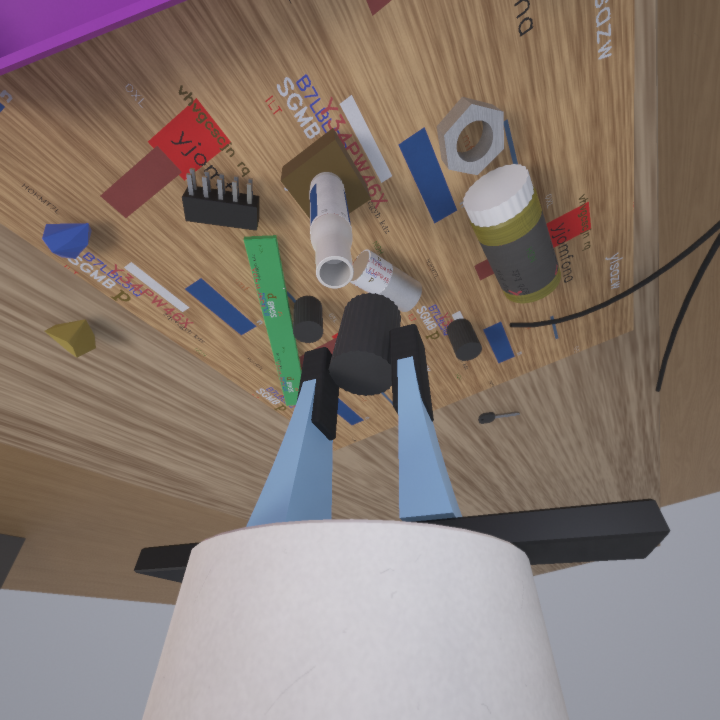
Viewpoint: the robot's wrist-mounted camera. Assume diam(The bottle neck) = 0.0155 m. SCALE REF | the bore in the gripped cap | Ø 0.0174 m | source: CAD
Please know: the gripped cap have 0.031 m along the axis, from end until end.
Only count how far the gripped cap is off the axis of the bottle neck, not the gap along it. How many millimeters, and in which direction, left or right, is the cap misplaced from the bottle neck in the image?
12.3 mm, right
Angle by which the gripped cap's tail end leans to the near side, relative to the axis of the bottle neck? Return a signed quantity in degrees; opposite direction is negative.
+1.9
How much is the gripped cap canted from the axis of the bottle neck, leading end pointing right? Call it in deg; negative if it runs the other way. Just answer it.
+13.5
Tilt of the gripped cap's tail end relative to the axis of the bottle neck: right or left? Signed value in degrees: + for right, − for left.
-13.5
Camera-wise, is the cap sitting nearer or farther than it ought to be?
farther
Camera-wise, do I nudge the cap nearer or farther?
nearer
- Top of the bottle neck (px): [335, 273]
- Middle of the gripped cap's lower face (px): [372, 316]
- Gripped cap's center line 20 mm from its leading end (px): [365, 352]
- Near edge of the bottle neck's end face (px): [331, 256]
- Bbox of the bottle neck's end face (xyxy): [316, 256, 353, 288]
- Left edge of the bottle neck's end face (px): [316, 275]
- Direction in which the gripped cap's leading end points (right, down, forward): [0.13, -0.72, 0.68]
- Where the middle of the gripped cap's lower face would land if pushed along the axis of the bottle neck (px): [366, 288]
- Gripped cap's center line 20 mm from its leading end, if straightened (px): [379, 352]
